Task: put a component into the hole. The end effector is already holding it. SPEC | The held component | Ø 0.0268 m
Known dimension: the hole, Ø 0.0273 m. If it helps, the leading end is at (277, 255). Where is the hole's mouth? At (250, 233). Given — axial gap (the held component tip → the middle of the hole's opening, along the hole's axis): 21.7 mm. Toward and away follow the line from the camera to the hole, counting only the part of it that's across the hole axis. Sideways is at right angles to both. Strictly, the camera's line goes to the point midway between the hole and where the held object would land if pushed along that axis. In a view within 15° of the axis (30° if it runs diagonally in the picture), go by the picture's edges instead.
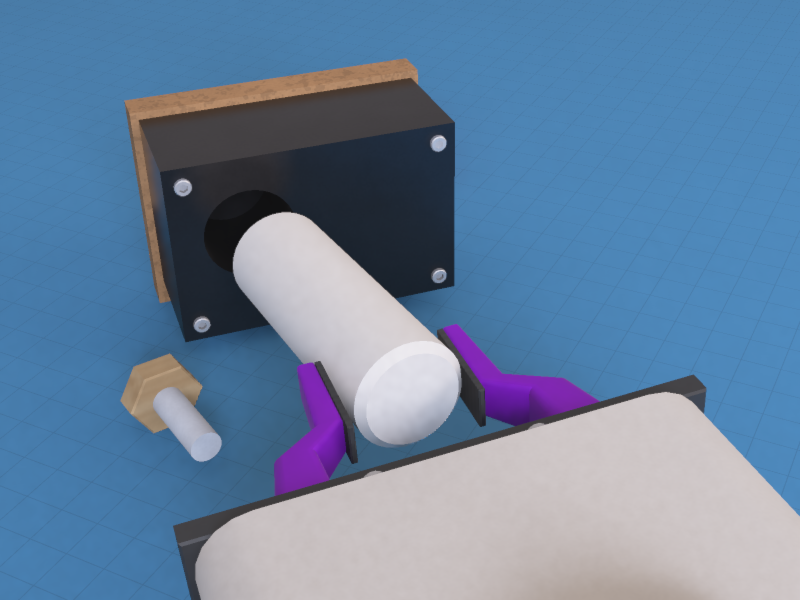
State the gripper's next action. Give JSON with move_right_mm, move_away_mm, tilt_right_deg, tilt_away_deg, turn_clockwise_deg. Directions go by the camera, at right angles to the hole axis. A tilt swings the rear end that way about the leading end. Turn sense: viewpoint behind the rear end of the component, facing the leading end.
{"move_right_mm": -3.6, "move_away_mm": 2.7, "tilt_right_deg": -8, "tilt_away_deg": 1, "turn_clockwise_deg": 0}
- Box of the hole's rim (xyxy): [203, 190, 296, 274]
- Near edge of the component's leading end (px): (260, 223)
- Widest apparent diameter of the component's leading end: 83 px
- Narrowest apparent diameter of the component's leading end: 70 px
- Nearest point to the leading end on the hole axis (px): (269, 269)
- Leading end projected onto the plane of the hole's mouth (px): (258, 220)
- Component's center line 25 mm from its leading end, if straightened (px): (301, 301)
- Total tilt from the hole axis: 8°
